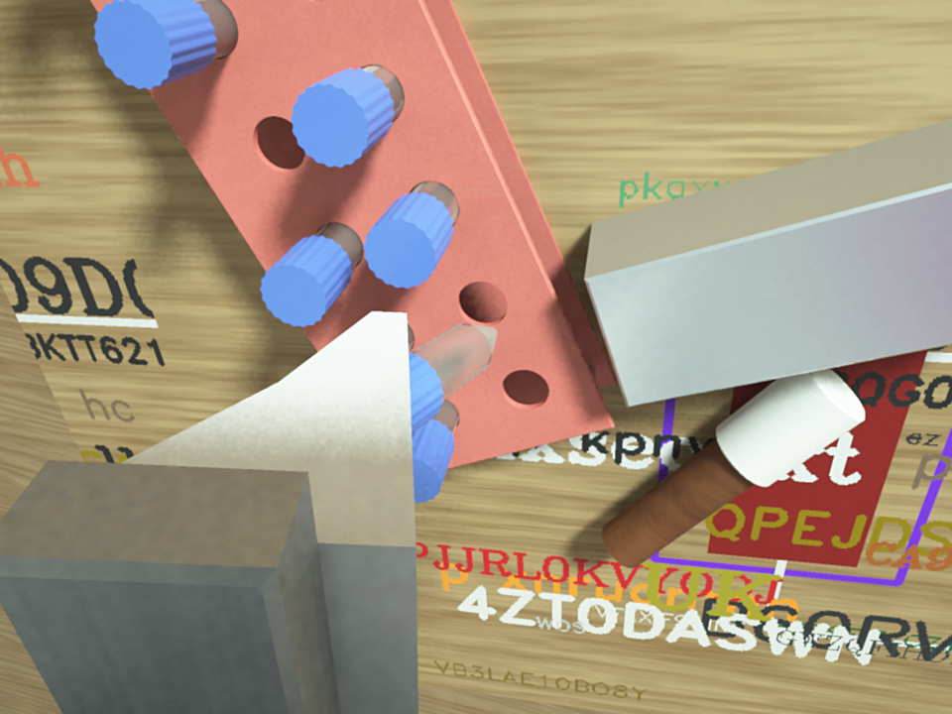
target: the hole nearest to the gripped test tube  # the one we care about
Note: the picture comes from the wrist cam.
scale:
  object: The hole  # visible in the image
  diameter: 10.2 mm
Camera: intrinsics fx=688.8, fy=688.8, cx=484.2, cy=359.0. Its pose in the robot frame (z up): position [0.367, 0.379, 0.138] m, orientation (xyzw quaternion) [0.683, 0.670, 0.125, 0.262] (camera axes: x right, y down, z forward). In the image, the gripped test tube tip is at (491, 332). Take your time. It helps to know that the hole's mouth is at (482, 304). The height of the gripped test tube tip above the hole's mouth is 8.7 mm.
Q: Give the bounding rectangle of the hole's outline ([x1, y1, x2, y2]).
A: [457, 281, 507, 327]
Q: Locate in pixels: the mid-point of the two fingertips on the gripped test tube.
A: (393, 395)
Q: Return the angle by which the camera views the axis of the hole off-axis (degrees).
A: 30°
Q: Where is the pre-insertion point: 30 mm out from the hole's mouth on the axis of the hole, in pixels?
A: (448, 389)
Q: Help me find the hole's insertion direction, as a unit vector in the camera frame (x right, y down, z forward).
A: [0.18, -0.53, 0.83]
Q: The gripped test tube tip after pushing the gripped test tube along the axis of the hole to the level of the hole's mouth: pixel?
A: (499, 311)
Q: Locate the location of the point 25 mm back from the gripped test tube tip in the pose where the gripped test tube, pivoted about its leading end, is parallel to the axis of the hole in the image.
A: (464, 410)
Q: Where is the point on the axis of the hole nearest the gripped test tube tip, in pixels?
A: (473, 325)
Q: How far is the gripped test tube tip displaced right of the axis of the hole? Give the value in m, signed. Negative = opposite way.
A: +0.0037
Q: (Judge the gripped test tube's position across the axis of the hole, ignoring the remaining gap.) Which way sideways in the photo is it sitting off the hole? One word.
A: right
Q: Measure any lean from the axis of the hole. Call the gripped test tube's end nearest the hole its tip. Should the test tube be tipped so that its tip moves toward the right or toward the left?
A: Its tip should move toward the left.
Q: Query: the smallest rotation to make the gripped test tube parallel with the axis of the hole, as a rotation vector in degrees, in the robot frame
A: [-19, 8, 0]
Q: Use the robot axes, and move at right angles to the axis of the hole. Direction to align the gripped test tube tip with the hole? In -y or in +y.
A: -y
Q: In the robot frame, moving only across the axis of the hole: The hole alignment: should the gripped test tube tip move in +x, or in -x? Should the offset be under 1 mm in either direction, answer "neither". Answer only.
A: -x
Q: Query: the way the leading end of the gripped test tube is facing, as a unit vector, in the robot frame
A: [0.14, 0.33, -0.93]
